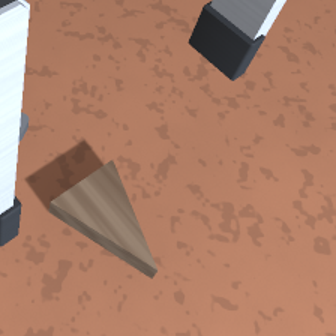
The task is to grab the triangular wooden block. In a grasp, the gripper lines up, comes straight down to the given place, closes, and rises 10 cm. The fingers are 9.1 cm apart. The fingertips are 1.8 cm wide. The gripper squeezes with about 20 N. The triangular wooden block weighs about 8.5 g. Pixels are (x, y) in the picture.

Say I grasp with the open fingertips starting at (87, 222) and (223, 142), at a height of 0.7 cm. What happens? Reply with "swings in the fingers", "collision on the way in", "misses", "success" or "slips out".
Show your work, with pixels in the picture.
Way in: a finger hits the triangular wooden block at (72, 215).
Answer: collision on the way in
